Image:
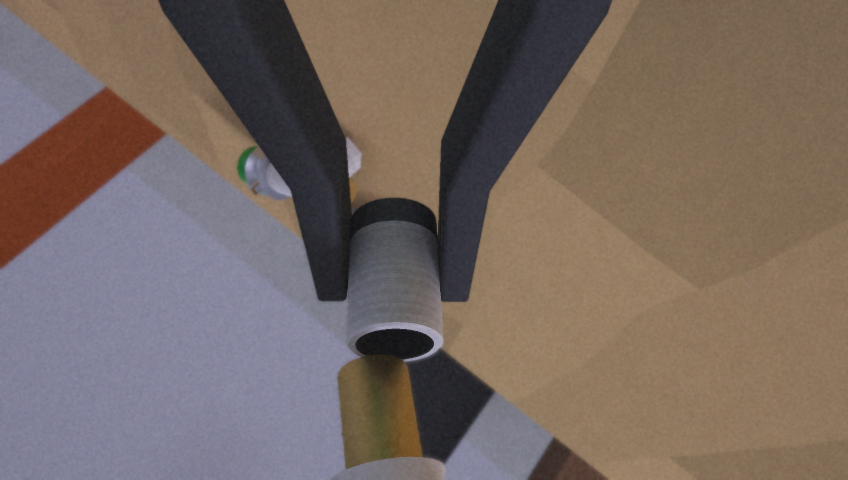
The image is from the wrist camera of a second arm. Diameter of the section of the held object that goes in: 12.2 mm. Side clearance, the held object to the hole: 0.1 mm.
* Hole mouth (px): [394, 345]
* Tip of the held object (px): [372, 370]
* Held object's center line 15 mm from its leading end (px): [383, 457]
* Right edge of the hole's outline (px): [432, 344]
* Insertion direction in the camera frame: [-0.03, -0.85, 0.53]
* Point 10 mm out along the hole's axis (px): [395, 405]
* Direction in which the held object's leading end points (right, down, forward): [-0.16, -0.79, 0.59]
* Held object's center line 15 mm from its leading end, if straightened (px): [371, 460]
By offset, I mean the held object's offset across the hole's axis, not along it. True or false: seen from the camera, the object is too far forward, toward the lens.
False
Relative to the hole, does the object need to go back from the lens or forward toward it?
Forward toward the lens, 7.3 mm.
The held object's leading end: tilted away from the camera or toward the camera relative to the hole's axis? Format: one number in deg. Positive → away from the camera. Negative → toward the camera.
4.6
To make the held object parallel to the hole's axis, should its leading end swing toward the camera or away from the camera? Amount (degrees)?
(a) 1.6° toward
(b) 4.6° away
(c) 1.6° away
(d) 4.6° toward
d
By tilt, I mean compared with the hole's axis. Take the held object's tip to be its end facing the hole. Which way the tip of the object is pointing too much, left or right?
It points too much to the left.
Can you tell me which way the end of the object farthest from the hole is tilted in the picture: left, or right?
Right
